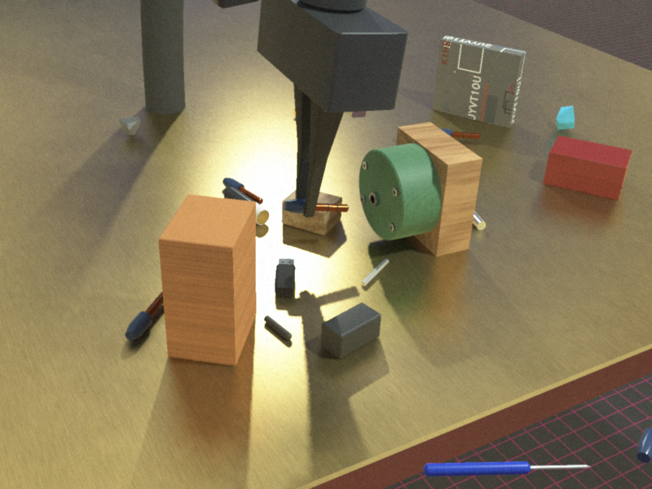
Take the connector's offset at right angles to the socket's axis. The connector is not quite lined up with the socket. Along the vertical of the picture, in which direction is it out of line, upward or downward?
Downward
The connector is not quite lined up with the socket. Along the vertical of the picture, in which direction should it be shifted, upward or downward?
Upward
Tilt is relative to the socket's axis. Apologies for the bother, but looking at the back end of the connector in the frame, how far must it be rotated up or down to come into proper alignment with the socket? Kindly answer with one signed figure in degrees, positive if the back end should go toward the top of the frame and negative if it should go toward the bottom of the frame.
-13°
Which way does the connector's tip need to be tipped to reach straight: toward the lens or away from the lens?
Away from the lens, by 5°.
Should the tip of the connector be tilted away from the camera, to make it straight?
Yes
